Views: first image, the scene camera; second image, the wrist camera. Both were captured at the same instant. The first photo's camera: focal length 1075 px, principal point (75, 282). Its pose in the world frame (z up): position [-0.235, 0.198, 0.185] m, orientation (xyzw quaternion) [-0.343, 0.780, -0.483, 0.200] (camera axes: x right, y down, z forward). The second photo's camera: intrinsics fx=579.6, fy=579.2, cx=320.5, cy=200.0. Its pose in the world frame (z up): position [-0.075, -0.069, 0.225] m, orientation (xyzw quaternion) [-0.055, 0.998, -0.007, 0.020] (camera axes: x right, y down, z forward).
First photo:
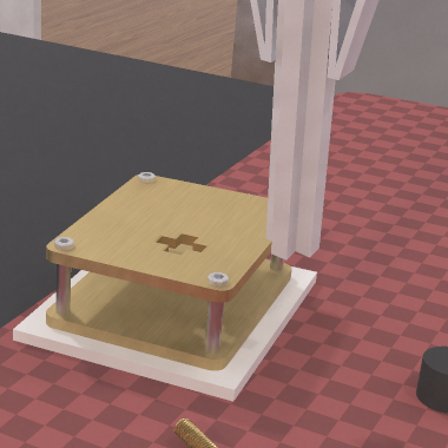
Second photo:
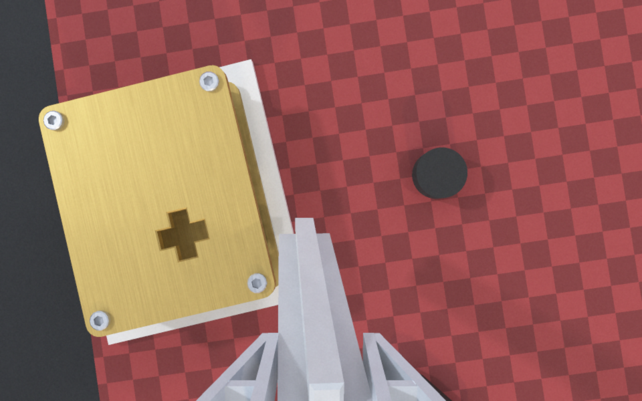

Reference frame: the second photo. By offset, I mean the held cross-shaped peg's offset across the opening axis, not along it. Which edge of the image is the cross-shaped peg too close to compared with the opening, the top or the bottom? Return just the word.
bottom
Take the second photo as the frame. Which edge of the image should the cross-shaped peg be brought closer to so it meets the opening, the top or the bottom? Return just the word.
top
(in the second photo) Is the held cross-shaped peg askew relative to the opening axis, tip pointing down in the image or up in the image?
up
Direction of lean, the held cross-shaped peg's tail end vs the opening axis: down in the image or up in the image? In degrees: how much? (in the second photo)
16° down
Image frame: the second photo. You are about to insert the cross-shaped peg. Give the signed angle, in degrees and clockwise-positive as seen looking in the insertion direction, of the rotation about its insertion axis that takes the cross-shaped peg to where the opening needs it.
-14°
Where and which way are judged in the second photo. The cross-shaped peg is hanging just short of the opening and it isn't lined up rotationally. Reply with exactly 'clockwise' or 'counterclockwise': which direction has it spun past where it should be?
clockwise
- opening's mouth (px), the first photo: (181, 243)
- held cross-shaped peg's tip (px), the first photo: (292, 244)
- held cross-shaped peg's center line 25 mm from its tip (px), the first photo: (297, 180)
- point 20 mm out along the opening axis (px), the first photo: (185, 187)
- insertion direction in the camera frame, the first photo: [-0.02, 0.89, 0.45]
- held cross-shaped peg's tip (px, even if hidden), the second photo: (304, 241)
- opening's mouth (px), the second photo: (182, 234)
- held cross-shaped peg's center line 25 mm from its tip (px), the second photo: (307, 272)
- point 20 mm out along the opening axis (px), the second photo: (163, 237)
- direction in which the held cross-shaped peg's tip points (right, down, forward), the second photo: [-0.07, -0.26, 0.96]
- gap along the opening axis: 13.1 mm
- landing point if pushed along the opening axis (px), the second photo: (306, 239)
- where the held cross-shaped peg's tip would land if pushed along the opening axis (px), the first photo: (287, 282)
